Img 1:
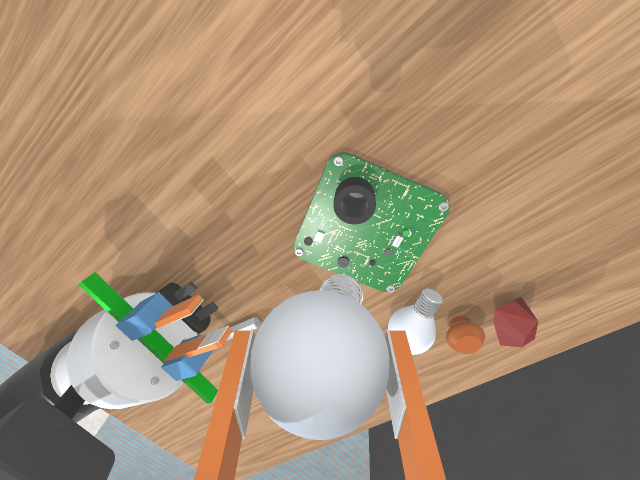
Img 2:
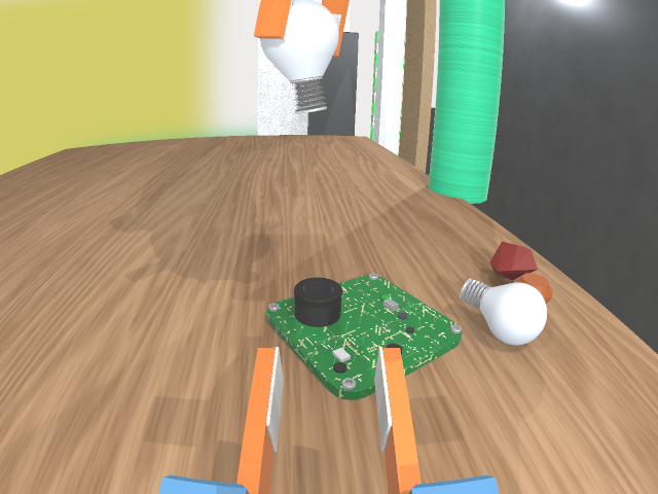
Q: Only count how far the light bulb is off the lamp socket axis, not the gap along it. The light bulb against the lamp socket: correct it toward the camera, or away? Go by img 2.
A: away
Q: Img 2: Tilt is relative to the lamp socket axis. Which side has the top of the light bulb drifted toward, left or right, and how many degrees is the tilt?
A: Left, 10°
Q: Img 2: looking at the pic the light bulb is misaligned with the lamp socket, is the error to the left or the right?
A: to the left
